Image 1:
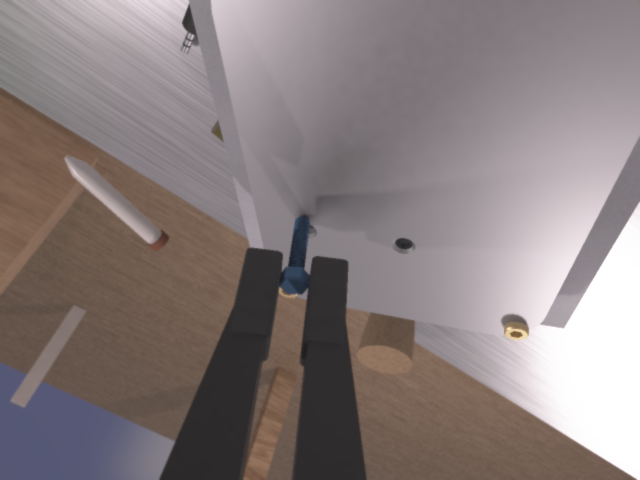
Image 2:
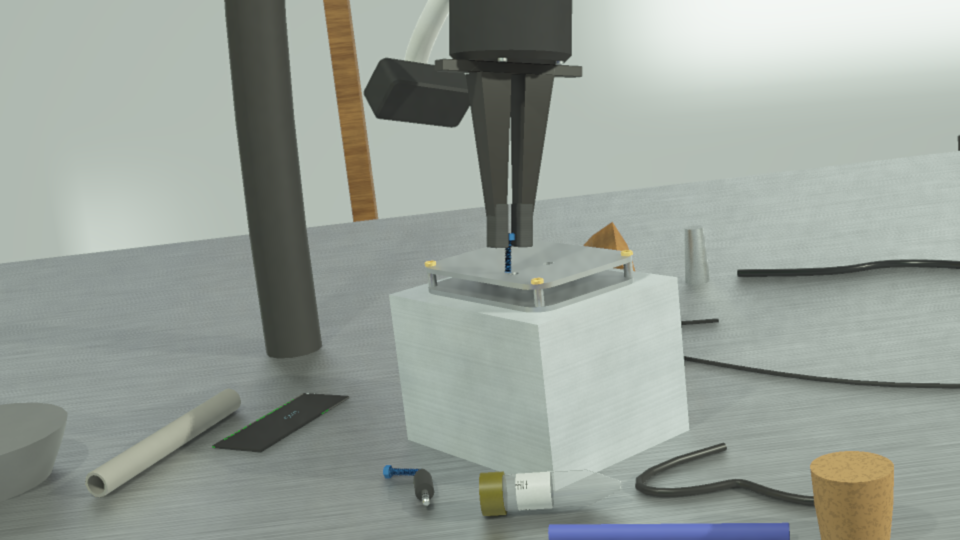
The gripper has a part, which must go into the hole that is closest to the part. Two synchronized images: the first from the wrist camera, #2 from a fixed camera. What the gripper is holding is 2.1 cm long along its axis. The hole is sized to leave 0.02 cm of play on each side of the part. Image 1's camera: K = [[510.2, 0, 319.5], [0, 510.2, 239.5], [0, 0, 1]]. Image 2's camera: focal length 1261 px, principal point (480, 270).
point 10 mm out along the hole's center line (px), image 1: (294, 260)
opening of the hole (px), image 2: (513, 273)
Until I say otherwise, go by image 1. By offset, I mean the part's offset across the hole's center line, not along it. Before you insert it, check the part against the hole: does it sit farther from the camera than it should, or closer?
Closer
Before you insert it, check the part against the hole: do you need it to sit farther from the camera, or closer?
Farther
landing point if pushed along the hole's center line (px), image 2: (508, 273)
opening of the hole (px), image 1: (305, 230)
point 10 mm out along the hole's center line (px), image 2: (511, 255)
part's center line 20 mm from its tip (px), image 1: (293, 284)
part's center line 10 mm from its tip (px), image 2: (508, 253)
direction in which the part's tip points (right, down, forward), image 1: [0.07, -0.73, 0.68]
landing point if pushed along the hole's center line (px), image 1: (303, 220)
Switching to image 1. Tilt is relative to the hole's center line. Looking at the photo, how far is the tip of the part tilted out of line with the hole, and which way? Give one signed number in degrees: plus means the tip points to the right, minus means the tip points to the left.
-9°
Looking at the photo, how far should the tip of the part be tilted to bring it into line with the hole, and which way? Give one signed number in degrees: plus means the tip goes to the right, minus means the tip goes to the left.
9°
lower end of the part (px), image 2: (508, 272)
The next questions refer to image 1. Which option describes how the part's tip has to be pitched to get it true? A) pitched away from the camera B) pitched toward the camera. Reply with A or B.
B
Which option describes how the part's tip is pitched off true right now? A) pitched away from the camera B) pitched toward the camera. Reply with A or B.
A
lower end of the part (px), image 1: (302, 221)
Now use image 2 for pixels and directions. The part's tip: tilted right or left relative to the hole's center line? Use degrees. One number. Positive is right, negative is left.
-6
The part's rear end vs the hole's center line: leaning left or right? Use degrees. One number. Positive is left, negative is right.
-6
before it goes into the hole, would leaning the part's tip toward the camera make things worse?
yes
